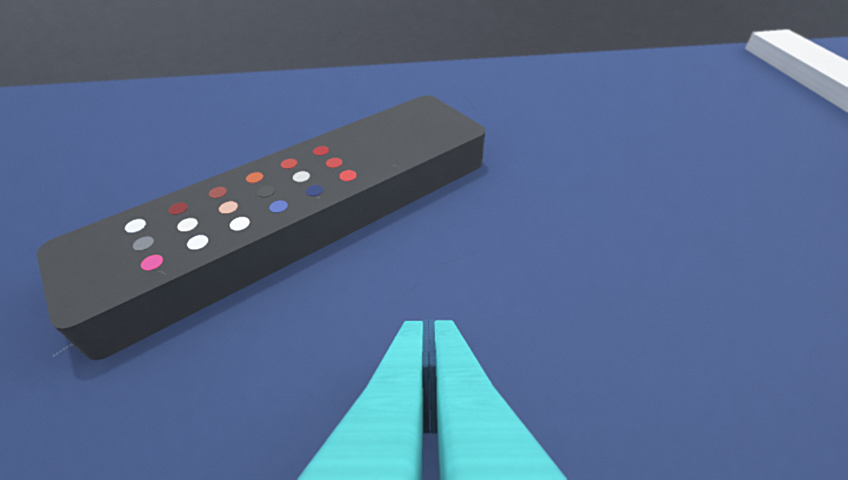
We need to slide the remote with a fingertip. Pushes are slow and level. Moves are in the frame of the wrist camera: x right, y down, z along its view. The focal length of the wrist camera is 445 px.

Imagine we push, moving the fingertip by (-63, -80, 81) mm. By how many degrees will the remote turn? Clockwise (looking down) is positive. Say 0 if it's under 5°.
-37

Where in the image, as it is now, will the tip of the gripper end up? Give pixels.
(301, 148)

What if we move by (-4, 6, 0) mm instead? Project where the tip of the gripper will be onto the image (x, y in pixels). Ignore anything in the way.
(418, 364)
